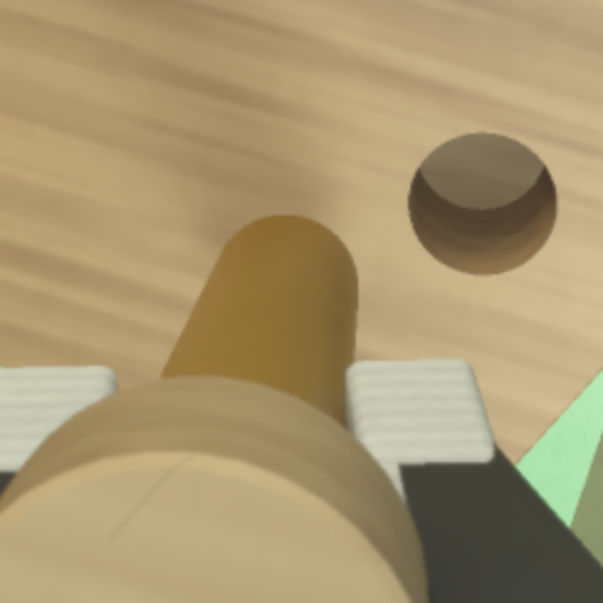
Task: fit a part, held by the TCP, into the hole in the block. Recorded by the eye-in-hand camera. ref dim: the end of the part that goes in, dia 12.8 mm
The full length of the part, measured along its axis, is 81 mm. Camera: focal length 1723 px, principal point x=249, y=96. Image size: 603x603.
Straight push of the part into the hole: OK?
Not yet. Tilt the part's tail end 7° away from the camera, pivoting on its tip. Shift the part 16.1 mm right and 7.8 mm towards the camera. Then push it straight in.
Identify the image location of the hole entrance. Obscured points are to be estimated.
x=482, y=204
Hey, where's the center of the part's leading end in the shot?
x=285, y=286
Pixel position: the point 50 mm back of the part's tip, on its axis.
x=237, y=466
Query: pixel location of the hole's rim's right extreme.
x=556, y=216
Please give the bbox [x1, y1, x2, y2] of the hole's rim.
[408, 133, 557, 275]
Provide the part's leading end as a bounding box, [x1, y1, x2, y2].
[213, 215, 358, 357]
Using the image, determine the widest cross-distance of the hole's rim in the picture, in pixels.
149 px
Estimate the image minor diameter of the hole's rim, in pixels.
142 px
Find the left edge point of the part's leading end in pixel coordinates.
x=213, y=275
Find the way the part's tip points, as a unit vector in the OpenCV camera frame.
[0.08, -0.10, 0.99]
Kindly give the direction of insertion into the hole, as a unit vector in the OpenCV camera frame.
[0.12, -0.21, 0.97]
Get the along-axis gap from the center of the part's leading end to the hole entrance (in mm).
8.4 mm
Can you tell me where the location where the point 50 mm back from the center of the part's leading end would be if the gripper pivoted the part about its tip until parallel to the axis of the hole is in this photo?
x=198, y=558
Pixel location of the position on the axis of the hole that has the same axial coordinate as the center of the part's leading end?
x=483, y=231
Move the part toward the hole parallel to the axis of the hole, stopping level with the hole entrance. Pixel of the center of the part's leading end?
x=294, y=257
